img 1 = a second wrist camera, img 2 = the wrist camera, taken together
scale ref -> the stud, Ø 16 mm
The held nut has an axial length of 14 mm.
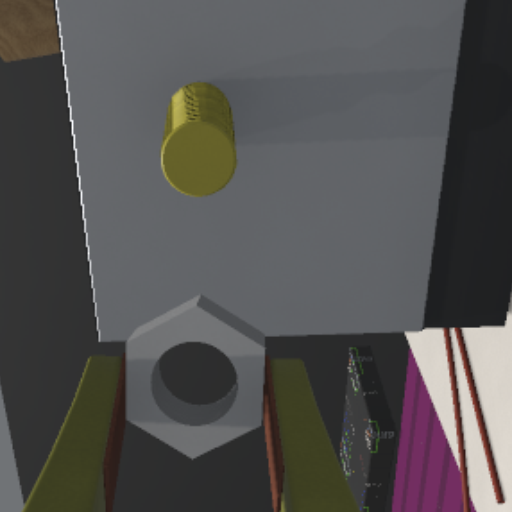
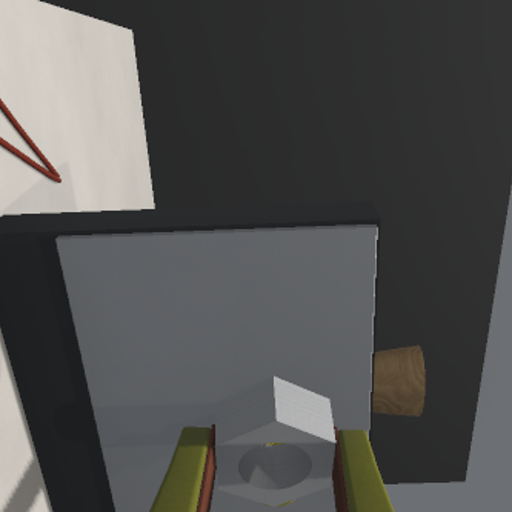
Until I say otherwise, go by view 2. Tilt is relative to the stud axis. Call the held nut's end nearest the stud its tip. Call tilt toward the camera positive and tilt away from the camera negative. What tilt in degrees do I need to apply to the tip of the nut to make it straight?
-17°

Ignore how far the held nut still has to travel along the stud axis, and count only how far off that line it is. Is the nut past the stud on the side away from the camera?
No

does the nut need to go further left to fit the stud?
no

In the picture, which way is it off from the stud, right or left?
left

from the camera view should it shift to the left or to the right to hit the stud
to the right

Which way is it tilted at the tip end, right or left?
left

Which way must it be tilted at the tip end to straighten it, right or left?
right

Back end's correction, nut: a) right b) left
b
